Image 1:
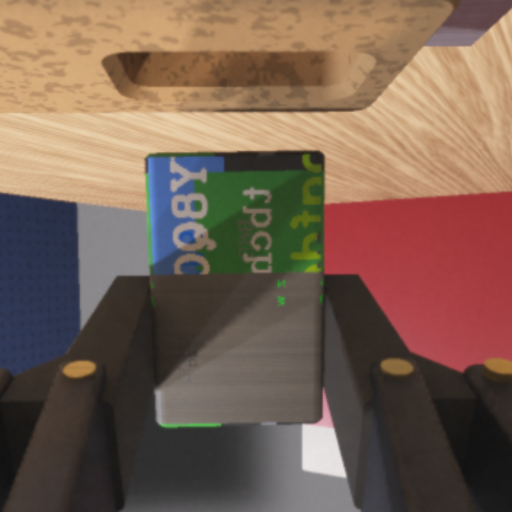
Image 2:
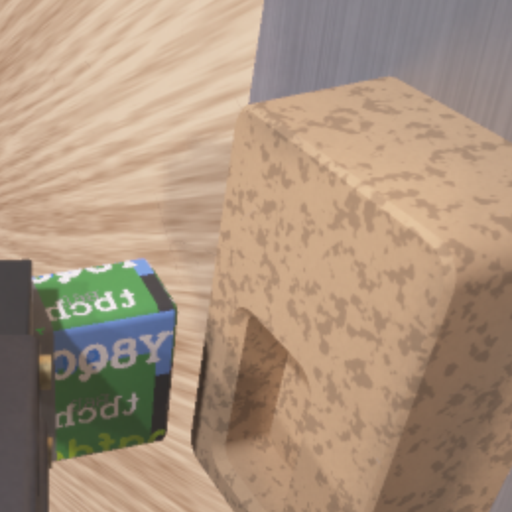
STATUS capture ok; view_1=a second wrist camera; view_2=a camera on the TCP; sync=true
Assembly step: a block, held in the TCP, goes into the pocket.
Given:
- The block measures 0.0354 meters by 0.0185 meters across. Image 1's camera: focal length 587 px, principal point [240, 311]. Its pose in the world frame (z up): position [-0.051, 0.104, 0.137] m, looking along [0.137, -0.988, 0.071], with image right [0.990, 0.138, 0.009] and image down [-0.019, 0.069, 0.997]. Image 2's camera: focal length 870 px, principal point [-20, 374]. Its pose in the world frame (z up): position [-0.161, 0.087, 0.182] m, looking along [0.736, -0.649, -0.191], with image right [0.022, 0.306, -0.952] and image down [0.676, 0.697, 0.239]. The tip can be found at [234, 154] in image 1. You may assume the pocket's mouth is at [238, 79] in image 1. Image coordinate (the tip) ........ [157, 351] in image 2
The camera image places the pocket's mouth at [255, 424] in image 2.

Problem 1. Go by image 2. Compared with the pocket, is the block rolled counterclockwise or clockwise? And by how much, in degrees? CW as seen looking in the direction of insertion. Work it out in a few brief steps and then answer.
Across its tip, its midline runs from [152, 412] to [162, 282]
Matched to the pocket, that would run from [152, 411] to [162, 283]
So it's rolled about 1° counterclockwise
Answer: Counterclockwise, 1°

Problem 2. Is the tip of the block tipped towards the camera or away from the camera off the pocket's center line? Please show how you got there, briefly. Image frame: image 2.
If it were straight, the block would be seen about 67° from end-on
It's seen about 73° from end-on
Its tail end leans 73 - 67 = 6° away from the camera, so its tip points towards the camera
Answer: Towards

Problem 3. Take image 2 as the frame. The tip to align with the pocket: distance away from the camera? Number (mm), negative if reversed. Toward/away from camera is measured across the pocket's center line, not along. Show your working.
Image 2: tip at [157, 351], pocket at [255, 424]
Image 1: tip at [234, 154], pocket at [238, 79]
Let g be the gap along the axis, d the offset away from image 2's camera, and s the offset downward in image 2
s ≈ -18.4 mm
In image 2 it looks 13.7 mm out along the axis: 0.89 g + 0.45 d + 0.03 s = 13.7
In image 1 it looks -0.9 mm across the axis (right is positive): 0.71 d + 0.7 s = -0.9
Solving: g = 7.5 mm, d = 16.9 mm
Answer: -16.9

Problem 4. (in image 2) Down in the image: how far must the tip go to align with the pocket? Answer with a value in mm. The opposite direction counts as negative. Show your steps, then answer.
Tip at [157, 351], pocket at [255, 424]
Gap along the axis ≈ 7.3 mm
Pushed straight in, it lands at [189, 342]
Its miss has a component of 95.6 px up in the image
Scale that way ≈ 5.2 px/mm
Offset = 95.6 / 5.2 = 18.4 mm
Answer: 18.4
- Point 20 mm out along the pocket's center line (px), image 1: [239, 202]
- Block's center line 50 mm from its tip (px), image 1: [239, 386]
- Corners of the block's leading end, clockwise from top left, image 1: [147, 152], [321, 149], [310, 156], [159, 159]
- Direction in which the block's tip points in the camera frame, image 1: [-0.02, -0.98, -0.18]
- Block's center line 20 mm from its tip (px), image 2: [61, 368]
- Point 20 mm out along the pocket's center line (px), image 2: [155, 452]
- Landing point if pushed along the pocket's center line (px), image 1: [234, 118]

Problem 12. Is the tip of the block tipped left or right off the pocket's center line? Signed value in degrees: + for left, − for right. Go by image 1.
1
